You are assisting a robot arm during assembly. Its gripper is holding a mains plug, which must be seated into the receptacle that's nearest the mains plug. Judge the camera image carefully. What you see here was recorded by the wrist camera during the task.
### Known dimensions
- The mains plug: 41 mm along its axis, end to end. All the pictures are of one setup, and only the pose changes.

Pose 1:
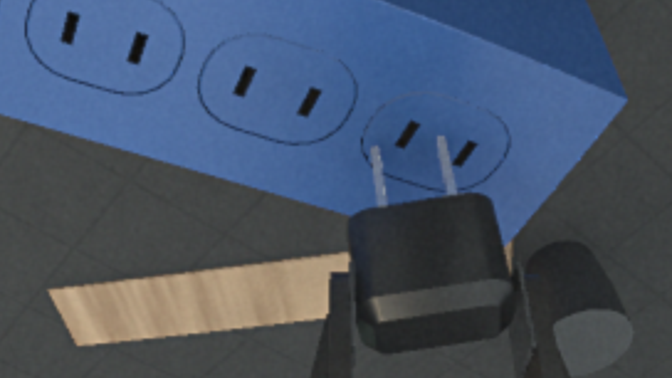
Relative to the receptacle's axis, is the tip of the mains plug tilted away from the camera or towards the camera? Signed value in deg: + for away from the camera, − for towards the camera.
-1.5

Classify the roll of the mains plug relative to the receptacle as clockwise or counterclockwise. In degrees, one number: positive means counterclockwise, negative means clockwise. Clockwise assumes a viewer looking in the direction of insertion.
+33.4

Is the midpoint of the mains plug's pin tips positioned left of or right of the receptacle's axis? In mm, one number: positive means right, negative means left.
-5

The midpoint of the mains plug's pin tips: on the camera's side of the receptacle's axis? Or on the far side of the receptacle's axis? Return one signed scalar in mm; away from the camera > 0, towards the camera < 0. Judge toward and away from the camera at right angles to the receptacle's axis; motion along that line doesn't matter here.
-1

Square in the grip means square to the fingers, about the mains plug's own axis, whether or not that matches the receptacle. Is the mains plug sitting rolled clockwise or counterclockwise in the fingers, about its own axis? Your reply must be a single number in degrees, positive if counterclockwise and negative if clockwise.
+12.1

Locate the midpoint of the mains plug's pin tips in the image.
(408, 151)

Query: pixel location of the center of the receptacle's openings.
(436, 144)

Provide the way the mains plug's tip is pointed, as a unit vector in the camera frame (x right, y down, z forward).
[-0.04, -0.75, 0.67]

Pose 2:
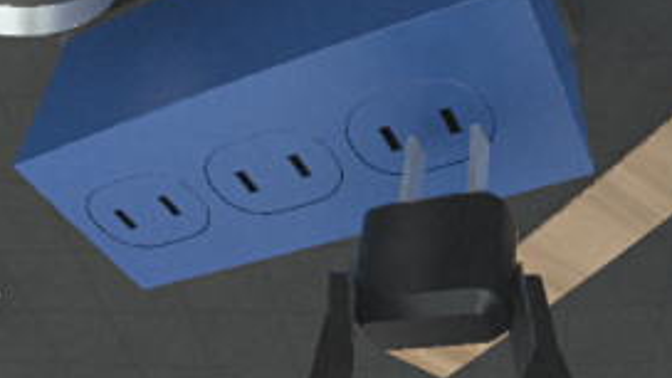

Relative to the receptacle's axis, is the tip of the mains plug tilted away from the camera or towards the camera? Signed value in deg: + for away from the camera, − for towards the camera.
-3.9

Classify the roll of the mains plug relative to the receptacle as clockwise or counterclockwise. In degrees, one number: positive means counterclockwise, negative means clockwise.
-1.2

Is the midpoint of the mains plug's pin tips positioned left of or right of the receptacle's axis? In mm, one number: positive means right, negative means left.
+5

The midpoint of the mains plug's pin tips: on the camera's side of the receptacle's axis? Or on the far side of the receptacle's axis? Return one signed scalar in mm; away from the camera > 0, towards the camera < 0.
-2

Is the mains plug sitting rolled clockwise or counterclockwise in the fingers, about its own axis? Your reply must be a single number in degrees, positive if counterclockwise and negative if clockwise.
+28.0

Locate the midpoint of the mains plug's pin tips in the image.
(448, 139)

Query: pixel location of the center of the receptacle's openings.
(420, 130)

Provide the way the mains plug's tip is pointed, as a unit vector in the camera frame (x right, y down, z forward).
[0.17, -0.81, 0.56]

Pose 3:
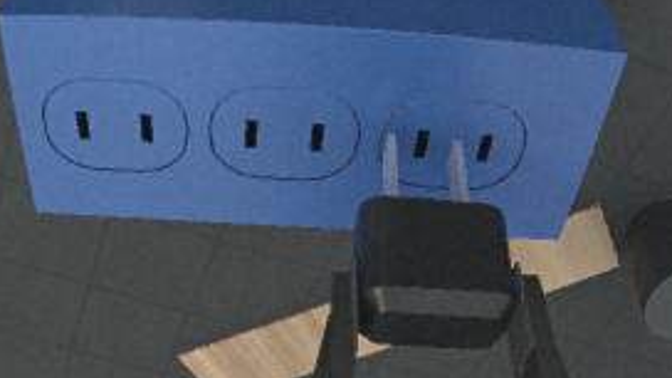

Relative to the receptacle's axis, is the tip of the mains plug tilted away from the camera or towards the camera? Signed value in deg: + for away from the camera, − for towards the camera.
-4.0

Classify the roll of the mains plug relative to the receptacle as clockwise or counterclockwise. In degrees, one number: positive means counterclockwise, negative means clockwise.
-0.7

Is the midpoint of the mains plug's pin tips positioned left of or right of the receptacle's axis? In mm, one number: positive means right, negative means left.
-6

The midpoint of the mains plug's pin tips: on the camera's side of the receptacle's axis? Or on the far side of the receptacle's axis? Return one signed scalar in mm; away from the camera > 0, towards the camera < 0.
-4

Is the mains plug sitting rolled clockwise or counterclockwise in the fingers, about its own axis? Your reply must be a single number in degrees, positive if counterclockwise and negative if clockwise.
-3.5

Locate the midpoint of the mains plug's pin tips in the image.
(421, 147)

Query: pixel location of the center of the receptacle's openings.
(453, 146)

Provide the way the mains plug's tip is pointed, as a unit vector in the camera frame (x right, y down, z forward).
[0.03, -0.77, 0.64]
